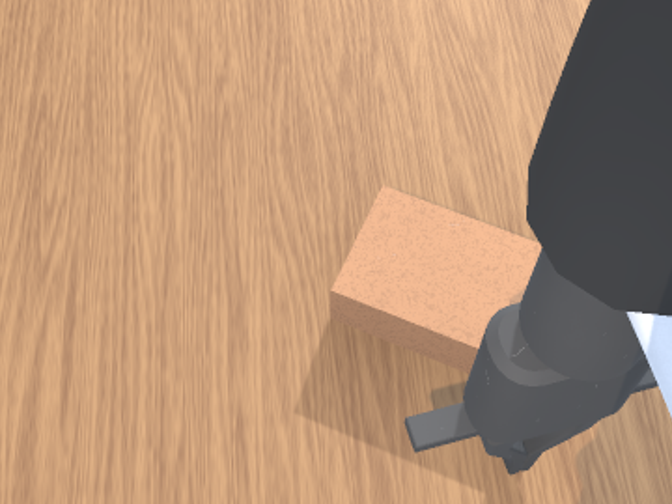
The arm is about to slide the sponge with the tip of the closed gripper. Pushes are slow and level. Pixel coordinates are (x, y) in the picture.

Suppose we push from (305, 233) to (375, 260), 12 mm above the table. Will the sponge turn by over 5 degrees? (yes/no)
no
